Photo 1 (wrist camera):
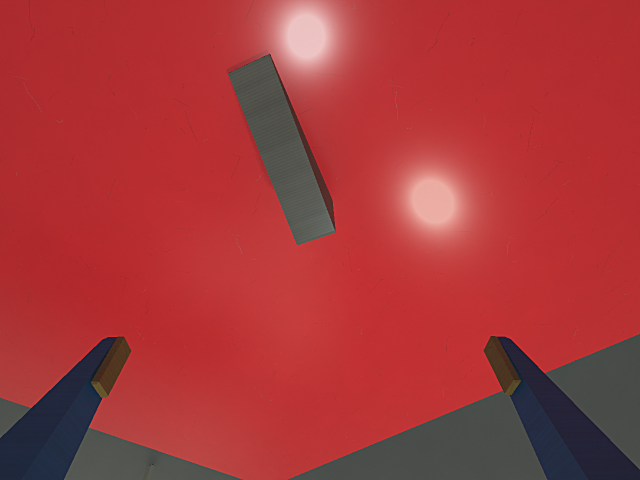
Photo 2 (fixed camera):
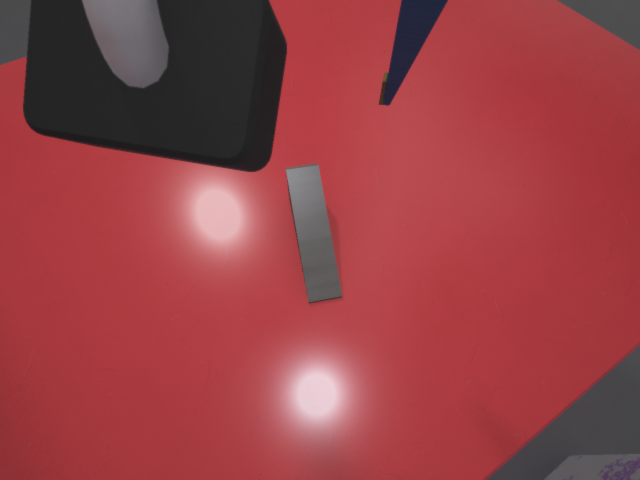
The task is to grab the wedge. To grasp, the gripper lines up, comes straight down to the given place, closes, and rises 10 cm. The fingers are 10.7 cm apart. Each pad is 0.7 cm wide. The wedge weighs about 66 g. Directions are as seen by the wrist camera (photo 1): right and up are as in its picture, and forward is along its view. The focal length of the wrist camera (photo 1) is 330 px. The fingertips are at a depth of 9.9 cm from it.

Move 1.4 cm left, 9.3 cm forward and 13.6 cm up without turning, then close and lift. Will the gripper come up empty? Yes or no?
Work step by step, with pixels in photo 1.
Open fingertips: [198, 57] and [382, 62]
Their height above the table: 0.9 cm
Way in: clear.
Between the pads: nothing. They close 0.4 cm short of it.
Answer: Yes

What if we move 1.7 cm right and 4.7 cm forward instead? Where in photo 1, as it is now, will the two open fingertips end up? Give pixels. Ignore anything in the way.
[230, 309] and [472, 310]

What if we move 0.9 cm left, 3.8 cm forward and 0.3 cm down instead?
[160, 322] and [419, 322]

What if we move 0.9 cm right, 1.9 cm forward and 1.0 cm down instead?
[185, 354] and [485, 354]

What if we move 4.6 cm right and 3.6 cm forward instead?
[294, 314] and [552, 315]
